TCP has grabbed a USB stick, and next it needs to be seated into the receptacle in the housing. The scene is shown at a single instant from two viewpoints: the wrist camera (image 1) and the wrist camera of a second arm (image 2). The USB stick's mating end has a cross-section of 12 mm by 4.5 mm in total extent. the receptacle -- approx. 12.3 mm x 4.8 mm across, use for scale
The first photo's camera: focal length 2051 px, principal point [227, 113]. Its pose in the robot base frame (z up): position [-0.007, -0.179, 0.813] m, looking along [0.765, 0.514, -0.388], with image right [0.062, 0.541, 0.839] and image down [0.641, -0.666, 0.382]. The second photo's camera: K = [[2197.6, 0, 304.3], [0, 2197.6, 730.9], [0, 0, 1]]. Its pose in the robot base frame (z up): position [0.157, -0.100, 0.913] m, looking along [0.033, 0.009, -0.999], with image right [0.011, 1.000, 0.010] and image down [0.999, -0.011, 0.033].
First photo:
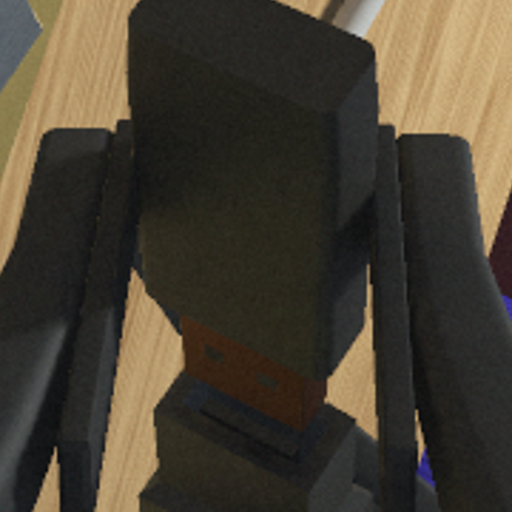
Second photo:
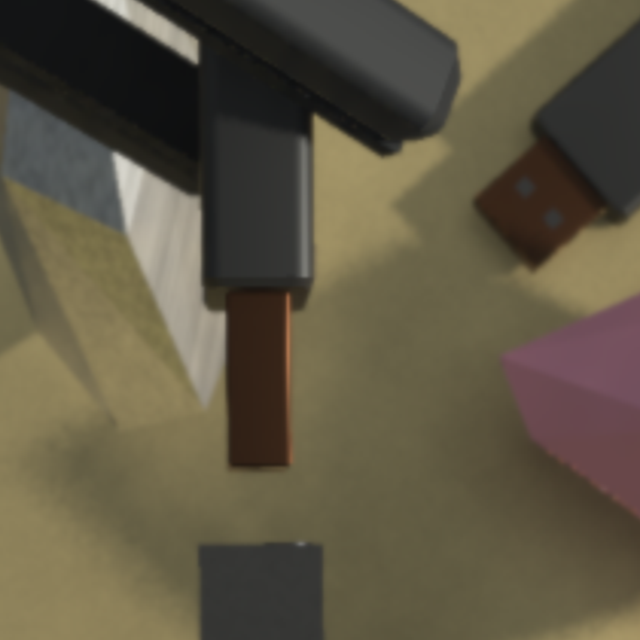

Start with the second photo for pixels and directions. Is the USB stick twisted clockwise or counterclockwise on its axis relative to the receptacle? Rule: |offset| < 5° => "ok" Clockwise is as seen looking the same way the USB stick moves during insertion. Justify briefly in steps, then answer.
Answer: Across its tip, its midline runs from [226, 470] to [289, 469]
Matched to the receptacle, that would run from [226, 470] to [289, 469]
So it's rolled about 0°
Final answer: ok
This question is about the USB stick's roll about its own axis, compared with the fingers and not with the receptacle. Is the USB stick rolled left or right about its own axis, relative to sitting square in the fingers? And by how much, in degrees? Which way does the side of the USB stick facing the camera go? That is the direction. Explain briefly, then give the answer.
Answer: Across its tip, its midline runs from [226, 470] to [289, 469]
Square in the fingers, that would run from [231, 469] to [285, 470]
So it's rolled about 29° left
Final answer: Left, 29°
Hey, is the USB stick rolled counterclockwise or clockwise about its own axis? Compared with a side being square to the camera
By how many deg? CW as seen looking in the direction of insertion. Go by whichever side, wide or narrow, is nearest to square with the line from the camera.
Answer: Counterclockwise, 1°
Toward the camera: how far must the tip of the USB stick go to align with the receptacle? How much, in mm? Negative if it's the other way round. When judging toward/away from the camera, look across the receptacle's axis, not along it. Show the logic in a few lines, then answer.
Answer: The second photo: tip at [258, 469], receptacle at [259, 544]
The first photo: tip at [255, 383], receptacle at [254, 414]
Let g be the gap along the axis, d the offset away from the second photo's camera, and s the offset to the right in the second photo
s ≈ 0.0 mm
In the second photo it looks 5.3 mm out along the axis: 1.0 g = 5.3
In the first photo it looks 0.1 mm across the axis (right is positive): -0.84 d + 0.54 s = 0.1
Solving: g = 5.3 mm, d = -0.1 mm
Final answer: -0.1
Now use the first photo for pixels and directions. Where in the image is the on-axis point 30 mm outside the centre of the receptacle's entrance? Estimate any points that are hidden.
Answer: [252, 217]
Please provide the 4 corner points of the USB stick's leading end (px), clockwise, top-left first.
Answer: [209, 334], [328, 395], [302, 434], [182, 372]
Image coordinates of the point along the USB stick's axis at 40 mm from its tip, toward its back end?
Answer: [251, 92]
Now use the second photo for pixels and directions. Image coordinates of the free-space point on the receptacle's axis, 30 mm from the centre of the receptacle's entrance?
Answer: [253, 118]
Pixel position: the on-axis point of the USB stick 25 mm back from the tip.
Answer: [254, 114]
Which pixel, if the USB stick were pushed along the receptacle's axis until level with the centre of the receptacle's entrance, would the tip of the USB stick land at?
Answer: [259, 544]
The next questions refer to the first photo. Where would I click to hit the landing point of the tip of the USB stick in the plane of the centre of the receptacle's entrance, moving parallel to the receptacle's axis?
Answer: [255, 414]
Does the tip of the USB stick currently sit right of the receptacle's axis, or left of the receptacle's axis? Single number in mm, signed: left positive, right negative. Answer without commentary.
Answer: -0.1
